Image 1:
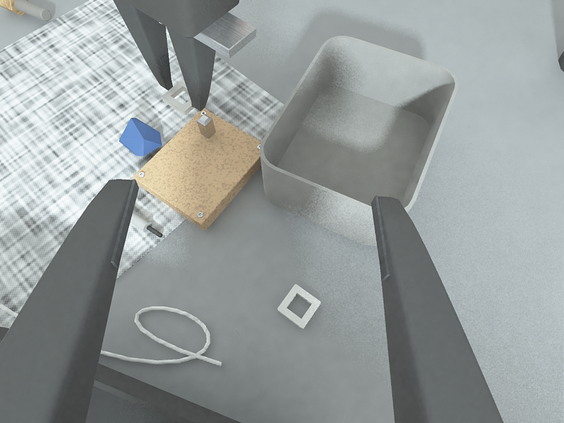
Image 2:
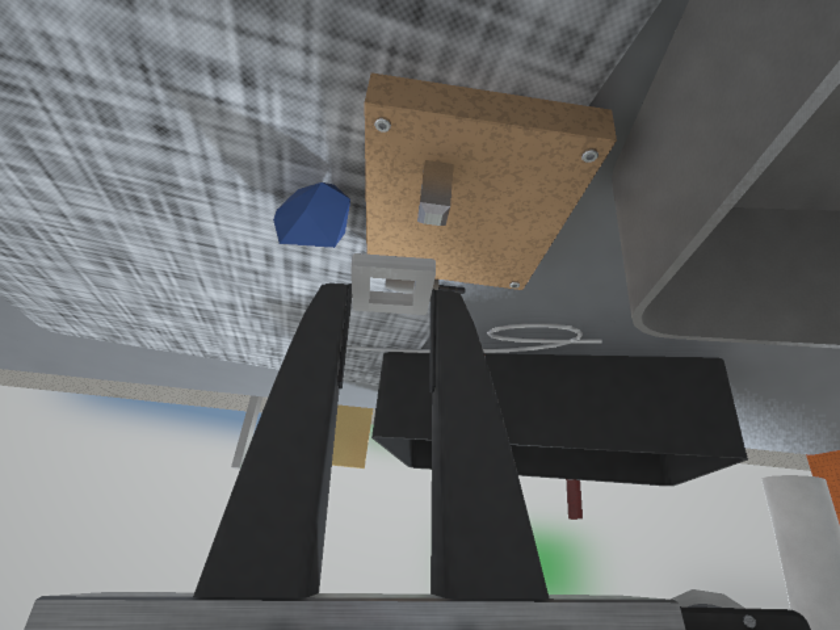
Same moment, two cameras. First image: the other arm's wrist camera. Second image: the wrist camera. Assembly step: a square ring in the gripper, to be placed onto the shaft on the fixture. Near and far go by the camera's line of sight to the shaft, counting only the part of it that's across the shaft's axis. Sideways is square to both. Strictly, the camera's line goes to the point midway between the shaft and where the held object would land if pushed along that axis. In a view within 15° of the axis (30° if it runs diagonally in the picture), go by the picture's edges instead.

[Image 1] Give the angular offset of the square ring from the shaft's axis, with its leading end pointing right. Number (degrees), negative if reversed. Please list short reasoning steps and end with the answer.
Leading end at (184, 99)
10 mm back along its center line: (182, 89)
If it were straight, that would be at (180, 89)
The difference has a component of 1.5 px right
At about 1.4 px/mm, that's 1.5 / 1.4 = 1.1 mm
Its rear end leans asin(1.1 / 10) = 6° that way, so its leading end points left
Answer: -6

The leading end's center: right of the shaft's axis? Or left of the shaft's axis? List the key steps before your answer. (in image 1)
Leading end at (184, 99), shaft at (203, 118)
Gap along the axis ≈ 19.6 mm
Pushed straight on, it lands at (190, 116)
Its miss has a component of 12.4 px left
Scale that way ≈ 1.27 px/mm
Offset = 12.4 / 1.27 = 9.8 mm
Answer: left

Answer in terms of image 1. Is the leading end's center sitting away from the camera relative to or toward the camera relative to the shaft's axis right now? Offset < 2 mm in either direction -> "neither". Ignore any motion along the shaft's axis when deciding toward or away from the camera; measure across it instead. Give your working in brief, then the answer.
Image 1: leading end at (184, 99), shaft at (203, 118)
Image 2: leading end at (392, 279), shaft at (432, 219)
Let g be the gap along the axis, d the offset away from image 1's camera, and s the offset to the right in image 1
s ≈ -9.8 mm
In image 1 it looks 16.5 mm out along the axis: 0.66 g + 0.75 d + 0.02 s = 16.5
In image 2 it looks 18.1 mm out along the axis: 0.77 g - 0.39 d - 0.5 s = 18.1
Solving: g = 19.7 mm, d = 5.0 mm
Answer: away

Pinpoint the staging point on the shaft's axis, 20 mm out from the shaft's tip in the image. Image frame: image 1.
(198, 100)

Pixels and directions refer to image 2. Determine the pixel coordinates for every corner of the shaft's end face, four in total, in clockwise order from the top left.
(425, 212), (442, 215), (440, 225), (423, 223)

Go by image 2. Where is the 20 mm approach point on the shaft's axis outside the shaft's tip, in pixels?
(427, 275)

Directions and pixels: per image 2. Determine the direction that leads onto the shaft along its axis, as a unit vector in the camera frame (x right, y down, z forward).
[0.09, -0.89, 0.45]

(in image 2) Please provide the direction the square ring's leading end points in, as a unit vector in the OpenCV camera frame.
[0.01, -0.86, 0.52]

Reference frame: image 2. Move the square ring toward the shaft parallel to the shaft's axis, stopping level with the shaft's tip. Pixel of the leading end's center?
(399, 226)
